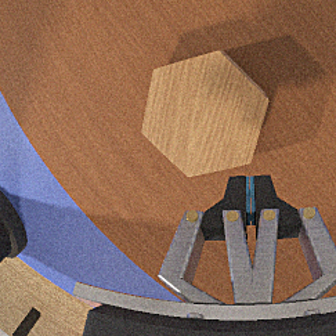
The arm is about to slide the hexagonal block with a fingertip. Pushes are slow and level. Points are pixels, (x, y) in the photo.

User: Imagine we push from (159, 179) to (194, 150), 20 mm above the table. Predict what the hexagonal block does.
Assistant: It slides, and turns counterclockwise by about 15° (seen from above).

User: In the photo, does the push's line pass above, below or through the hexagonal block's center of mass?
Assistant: Below it

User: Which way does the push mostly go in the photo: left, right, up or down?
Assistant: right
